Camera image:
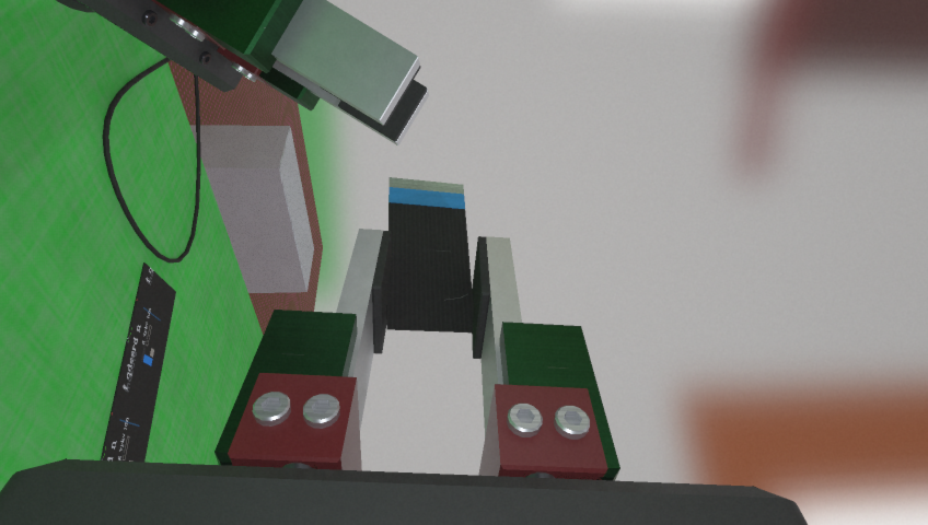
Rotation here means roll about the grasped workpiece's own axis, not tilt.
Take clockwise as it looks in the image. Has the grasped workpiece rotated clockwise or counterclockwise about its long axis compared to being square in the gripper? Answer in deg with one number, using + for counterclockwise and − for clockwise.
-8.1
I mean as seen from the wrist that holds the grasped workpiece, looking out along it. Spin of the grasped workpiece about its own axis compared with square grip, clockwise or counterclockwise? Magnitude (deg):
8.1° clockwise
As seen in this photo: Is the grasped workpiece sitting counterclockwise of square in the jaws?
no
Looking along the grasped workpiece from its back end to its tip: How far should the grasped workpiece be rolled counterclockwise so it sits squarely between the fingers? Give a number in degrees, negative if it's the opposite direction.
8.1
